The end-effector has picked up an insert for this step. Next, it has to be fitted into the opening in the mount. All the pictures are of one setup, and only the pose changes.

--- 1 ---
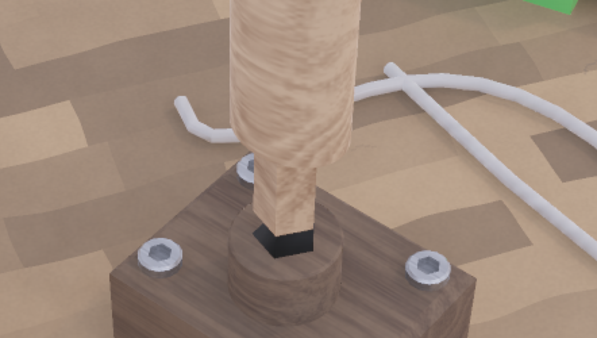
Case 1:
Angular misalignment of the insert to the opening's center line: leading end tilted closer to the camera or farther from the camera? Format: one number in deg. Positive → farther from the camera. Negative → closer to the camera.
0
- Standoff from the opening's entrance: 0.4 cm

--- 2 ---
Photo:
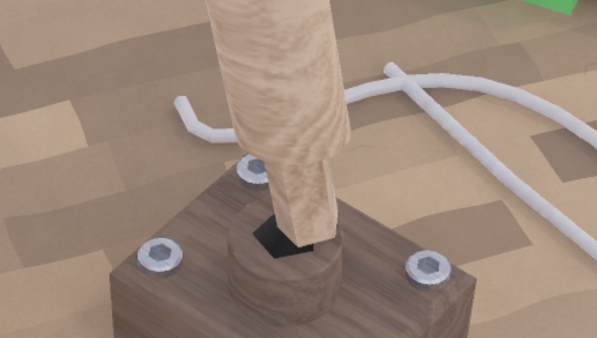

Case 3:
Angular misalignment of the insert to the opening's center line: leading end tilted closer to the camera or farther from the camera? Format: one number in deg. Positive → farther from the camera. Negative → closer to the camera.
-8
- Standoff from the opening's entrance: 0.1 cm
